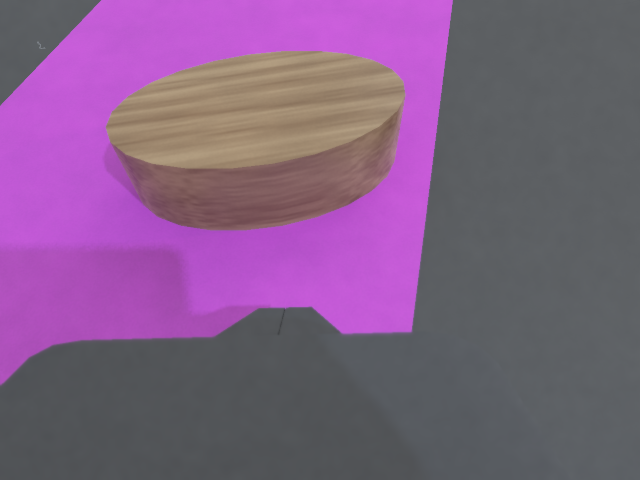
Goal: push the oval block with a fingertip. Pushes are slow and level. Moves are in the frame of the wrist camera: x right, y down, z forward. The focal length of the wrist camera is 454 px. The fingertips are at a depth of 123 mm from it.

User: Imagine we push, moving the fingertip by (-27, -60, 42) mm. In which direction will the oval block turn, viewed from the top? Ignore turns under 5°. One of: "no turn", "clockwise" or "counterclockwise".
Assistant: clockwise

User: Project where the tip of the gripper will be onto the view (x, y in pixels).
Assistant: (221, 131)

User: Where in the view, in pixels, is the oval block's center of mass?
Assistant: (265, 138)

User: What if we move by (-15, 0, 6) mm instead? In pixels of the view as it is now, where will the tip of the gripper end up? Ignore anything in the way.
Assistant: (236, 312)

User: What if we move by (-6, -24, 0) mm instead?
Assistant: (262, 226)

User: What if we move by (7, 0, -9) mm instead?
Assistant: (311, 322)

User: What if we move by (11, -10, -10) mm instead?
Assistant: (325, 281)
